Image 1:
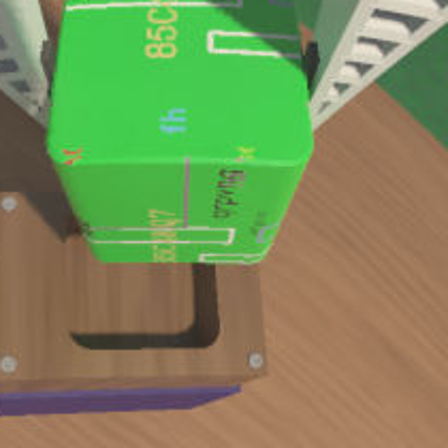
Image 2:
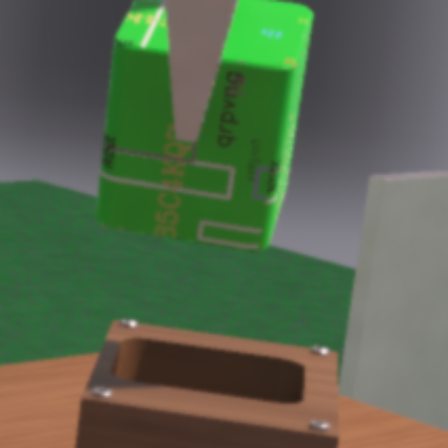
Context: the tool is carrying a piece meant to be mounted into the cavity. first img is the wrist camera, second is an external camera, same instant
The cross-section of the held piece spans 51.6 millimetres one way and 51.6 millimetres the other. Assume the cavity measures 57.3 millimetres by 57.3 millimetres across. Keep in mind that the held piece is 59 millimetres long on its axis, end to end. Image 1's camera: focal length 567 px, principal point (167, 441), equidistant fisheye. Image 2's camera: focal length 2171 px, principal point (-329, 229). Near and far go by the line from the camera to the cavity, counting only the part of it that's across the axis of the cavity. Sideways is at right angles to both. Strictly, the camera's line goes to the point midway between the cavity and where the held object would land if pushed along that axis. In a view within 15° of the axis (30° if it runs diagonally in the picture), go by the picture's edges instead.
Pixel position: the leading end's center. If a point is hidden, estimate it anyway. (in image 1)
(179, 183)

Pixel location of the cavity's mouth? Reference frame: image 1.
(143, 274)

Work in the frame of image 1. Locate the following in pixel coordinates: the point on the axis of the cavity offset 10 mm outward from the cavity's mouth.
(149, 265)

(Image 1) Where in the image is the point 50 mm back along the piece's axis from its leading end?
(179, 83)

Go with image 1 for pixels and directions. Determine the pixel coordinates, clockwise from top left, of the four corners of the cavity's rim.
(66, 203), (210, 210), (221, 349), (68, 350)

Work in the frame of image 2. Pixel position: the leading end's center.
(191, 204)

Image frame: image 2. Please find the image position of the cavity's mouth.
(209, 369)

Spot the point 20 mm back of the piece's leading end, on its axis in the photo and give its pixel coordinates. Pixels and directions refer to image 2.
(199, 145)

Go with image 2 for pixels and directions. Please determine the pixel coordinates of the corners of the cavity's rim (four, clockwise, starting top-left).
(123, 335), (305, 361), (303, 407), (107, 377)

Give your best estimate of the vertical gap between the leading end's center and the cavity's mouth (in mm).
50.9 mm

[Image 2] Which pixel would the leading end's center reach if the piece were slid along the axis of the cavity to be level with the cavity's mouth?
(170, 363)

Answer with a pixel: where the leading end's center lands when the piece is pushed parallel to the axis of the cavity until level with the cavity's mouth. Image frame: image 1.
(141, 245)

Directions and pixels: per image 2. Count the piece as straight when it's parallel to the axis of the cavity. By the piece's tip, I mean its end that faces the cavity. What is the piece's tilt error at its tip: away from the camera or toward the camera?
The tip is off by 16° away from the camera.

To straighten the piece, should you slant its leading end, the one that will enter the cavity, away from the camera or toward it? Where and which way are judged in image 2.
toward

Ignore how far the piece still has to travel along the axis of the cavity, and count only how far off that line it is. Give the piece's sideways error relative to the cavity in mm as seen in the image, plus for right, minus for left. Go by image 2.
-11.8 mm

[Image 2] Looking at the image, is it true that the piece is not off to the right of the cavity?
Yes

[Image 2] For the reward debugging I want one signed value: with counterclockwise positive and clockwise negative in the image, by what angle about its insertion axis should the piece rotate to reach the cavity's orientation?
4°

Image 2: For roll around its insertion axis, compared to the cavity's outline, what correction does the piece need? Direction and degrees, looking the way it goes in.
Counterclockwise 4°

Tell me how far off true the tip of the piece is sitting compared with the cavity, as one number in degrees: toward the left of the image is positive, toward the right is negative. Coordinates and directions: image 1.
-13°

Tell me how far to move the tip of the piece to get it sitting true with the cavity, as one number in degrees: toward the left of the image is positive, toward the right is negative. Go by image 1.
13°

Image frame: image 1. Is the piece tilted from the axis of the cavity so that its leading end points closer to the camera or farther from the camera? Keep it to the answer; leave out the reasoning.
Farther

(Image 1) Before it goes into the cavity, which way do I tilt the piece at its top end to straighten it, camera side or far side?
Far side
